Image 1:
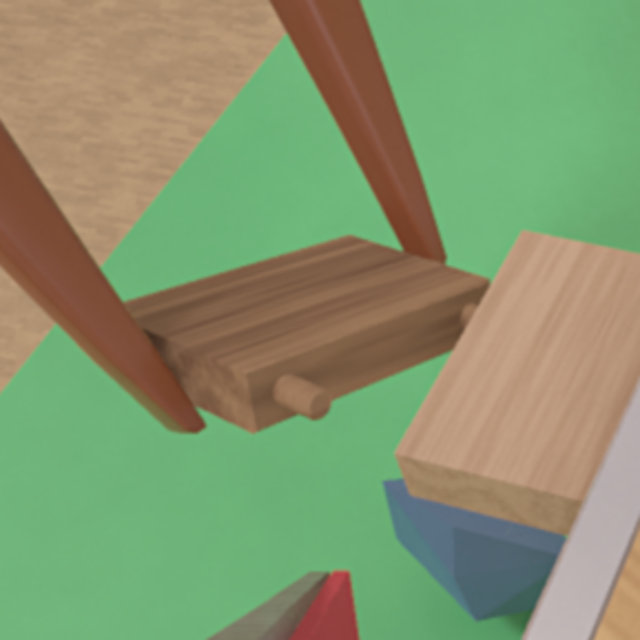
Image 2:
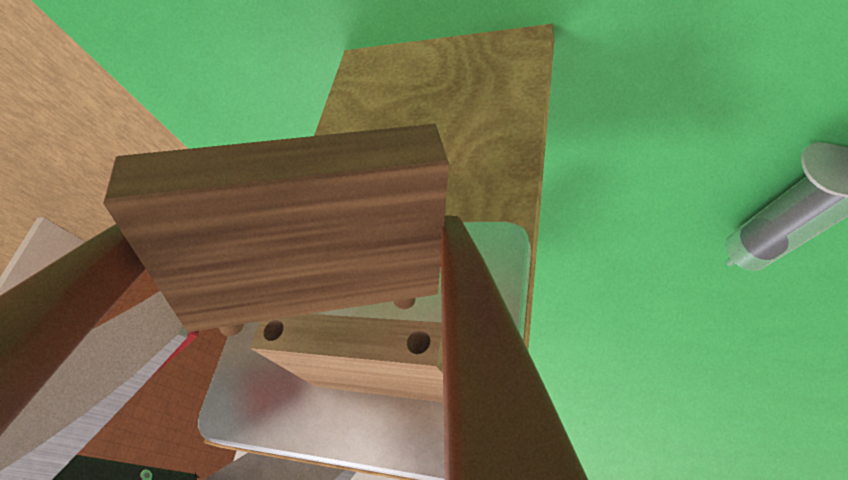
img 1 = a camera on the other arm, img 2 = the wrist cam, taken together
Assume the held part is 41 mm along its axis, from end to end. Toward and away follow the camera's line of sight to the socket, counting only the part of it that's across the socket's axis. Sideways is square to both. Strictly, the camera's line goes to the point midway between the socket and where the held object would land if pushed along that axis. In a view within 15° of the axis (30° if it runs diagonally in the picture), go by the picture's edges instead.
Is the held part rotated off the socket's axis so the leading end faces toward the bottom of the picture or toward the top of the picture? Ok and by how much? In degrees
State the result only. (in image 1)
down, 5.6°
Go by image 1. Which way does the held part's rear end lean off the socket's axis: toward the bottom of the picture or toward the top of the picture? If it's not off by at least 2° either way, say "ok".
up
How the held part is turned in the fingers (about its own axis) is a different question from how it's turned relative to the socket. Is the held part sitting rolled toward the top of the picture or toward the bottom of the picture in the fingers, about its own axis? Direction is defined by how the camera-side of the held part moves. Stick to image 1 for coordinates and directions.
up
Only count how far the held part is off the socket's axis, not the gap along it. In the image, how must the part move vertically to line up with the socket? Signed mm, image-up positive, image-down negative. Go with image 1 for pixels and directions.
+3 mm
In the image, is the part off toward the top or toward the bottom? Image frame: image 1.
Bottom
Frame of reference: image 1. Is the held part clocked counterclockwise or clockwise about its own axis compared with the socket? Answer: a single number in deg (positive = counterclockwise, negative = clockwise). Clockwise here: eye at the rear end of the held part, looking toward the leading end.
22.9
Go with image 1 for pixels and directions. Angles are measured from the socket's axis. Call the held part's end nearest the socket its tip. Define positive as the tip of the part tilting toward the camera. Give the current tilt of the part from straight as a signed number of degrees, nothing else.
19.1
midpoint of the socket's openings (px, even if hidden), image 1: (468, 356)
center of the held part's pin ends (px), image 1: (418, 364)
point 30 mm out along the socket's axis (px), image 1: (277, 312)
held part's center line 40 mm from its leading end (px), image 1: (242, 297)
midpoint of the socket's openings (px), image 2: (342, 336)
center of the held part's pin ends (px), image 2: (320, 314)
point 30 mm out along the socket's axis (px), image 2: (264, 270)
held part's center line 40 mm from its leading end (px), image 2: (284, 163)
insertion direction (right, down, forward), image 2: [0.29, 0.50, 0.82]
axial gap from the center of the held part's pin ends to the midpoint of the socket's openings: 7 mm
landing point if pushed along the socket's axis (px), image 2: (336, 327)
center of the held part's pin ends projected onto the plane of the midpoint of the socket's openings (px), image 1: (465, 375)
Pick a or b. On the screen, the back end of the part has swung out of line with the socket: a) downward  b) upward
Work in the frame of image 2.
b
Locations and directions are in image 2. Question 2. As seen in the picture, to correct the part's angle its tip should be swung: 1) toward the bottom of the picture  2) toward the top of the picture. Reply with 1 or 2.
2
